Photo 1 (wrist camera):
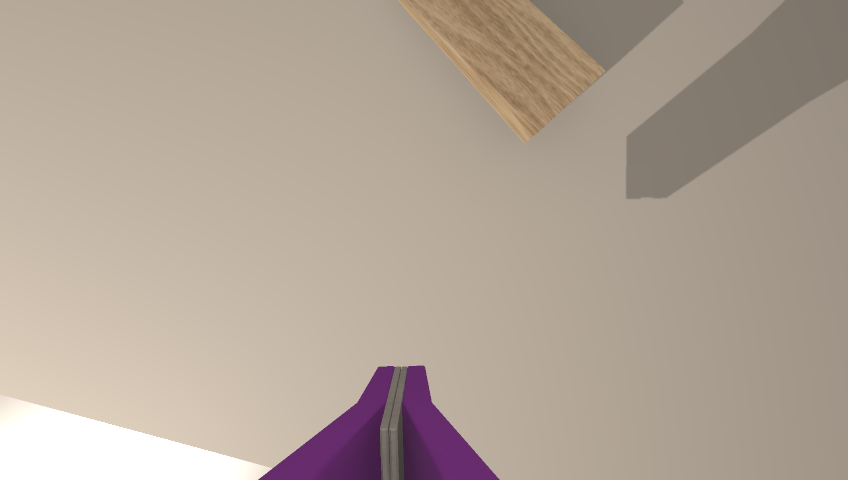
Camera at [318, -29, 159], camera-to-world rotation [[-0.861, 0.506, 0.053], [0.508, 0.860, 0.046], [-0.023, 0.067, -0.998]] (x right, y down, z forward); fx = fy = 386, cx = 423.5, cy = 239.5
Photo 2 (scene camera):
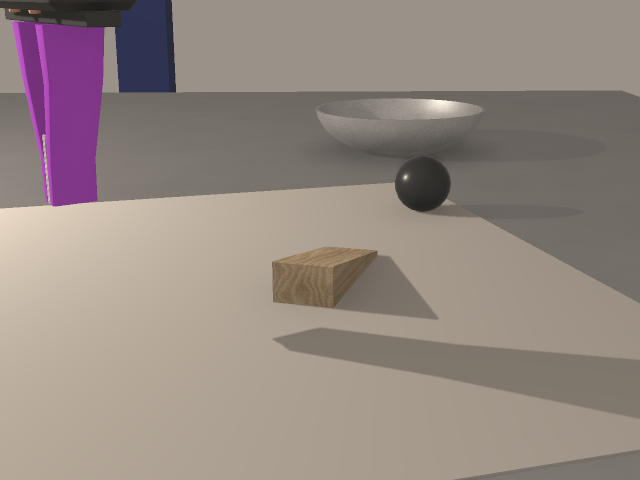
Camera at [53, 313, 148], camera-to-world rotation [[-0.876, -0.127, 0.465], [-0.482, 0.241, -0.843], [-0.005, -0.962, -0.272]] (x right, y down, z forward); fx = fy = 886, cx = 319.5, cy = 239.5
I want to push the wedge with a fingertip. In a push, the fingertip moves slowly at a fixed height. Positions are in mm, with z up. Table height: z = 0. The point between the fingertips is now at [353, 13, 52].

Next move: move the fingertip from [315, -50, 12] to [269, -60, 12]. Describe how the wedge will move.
It slides, and turns counterclockwise by about 20° (seen from above).
